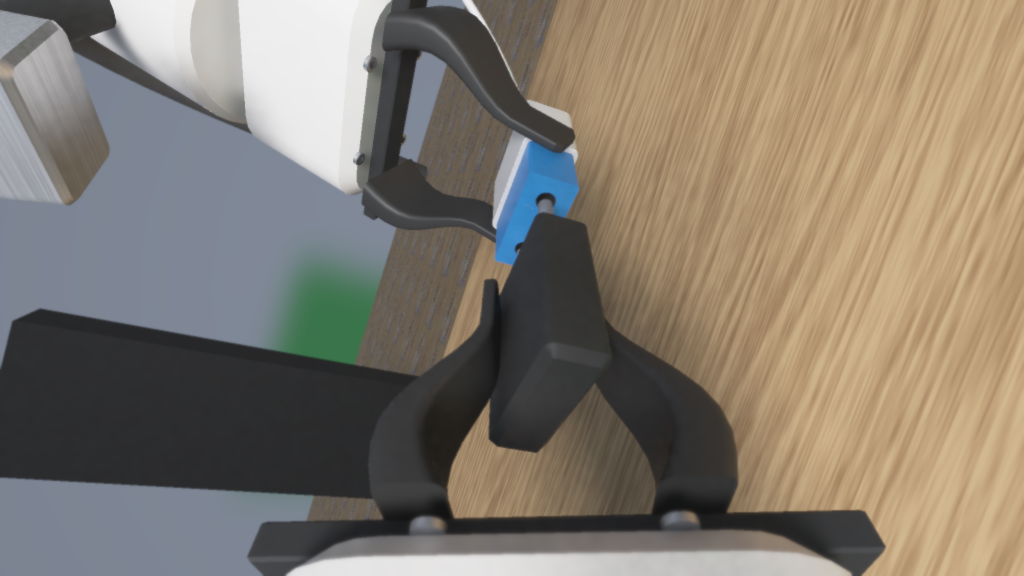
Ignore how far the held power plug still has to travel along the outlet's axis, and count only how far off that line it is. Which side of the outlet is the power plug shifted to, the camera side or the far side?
The far side, 1 mm.

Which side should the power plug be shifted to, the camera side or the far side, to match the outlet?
The camera side, 1 mm.

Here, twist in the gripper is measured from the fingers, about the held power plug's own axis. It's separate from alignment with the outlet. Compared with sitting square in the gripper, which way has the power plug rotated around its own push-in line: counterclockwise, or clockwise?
It has rotated clockwise, by 23 degrees.

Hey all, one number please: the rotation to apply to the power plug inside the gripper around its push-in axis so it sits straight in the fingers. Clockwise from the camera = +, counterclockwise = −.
-23°

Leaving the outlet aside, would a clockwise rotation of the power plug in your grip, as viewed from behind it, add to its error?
Yes
